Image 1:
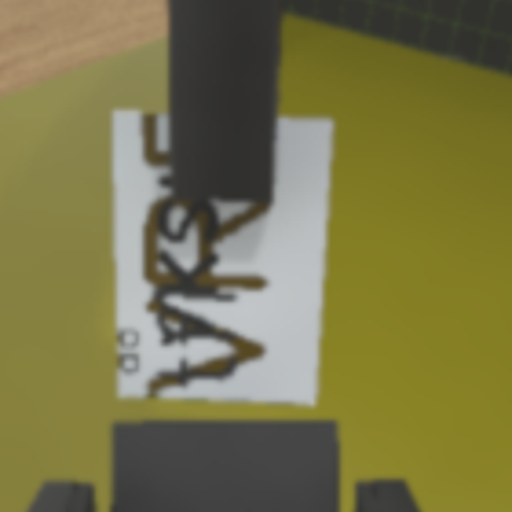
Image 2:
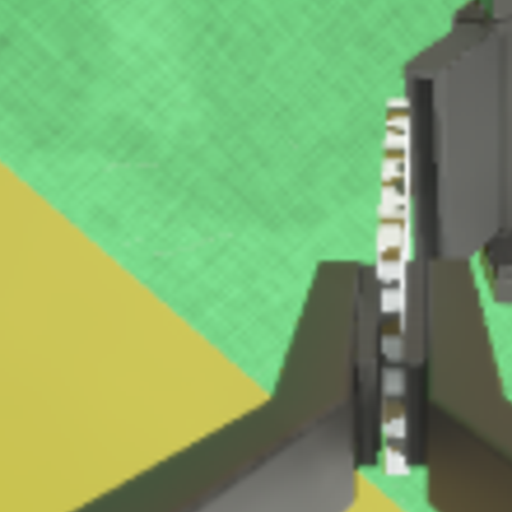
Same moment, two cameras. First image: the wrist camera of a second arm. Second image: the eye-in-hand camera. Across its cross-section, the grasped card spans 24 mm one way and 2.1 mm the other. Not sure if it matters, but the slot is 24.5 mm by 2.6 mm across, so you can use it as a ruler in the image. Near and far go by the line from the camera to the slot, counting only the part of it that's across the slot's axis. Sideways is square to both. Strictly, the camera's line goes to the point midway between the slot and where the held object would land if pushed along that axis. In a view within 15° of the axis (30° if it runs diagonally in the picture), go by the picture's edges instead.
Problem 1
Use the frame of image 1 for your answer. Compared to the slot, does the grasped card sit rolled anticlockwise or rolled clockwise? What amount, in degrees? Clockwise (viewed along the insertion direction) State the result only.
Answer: clockwise, 2°
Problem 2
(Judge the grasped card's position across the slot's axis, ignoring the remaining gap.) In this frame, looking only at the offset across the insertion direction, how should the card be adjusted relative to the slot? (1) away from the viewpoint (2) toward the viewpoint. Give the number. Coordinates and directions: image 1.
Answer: 2
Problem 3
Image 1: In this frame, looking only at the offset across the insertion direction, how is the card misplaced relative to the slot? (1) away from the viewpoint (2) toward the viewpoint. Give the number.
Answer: 1
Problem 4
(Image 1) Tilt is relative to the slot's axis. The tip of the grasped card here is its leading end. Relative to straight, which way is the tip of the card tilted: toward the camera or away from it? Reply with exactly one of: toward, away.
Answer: away
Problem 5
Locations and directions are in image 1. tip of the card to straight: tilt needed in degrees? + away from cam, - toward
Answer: -29°
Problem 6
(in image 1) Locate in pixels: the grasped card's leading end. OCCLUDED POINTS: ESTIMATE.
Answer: [217, 398]
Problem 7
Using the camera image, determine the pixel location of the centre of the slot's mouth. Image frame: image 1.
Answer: [226, 424]
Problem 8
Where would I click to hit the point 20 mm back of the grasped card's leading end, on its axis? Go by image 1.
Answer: [220, 229]
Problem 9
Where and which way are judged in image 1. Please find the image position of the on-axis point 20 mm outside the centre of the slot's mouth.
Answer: [226, 264]
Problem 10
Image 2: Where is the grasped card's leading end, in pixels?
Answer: [400, 198]
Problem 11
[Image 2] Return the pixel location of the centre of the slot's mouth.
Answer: [426, 179]
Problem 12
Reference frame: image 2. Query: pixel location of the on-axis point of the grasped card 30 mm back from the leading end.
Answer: [393, 356]
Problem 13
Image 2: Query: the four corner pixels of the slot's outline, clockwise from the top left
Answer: [411, 76], [432, 80], [441, 272], [421, 267]
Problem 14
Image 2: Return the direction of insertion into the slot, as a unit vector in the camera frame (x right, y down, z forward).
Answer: [0.49, -0.47, 0.73]
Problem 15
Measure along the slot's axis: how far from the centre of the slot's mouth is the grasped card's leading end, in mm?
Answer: 3.5 mm
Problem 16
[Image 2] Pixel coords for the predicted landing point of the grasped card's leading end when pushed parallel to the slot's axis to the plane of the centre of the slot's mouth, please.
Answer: [415, 185]
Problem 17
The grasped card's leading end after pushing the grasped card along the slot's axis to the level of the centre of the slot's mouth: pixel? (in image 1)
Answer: [217, 426]
